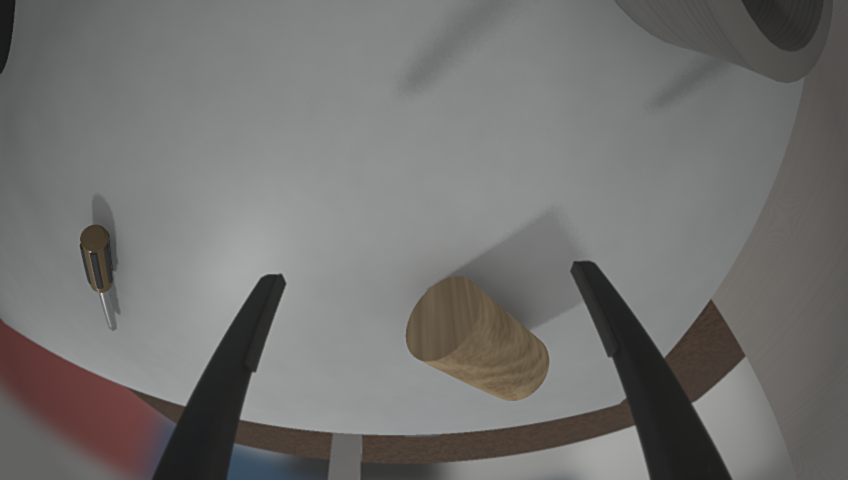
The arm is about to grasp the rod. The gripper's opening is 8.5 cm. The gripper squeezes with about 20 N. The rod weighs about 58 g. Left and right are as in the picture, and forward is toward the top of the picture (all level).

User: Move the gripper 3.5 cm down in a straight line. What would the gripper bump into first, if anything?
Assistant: Nothing
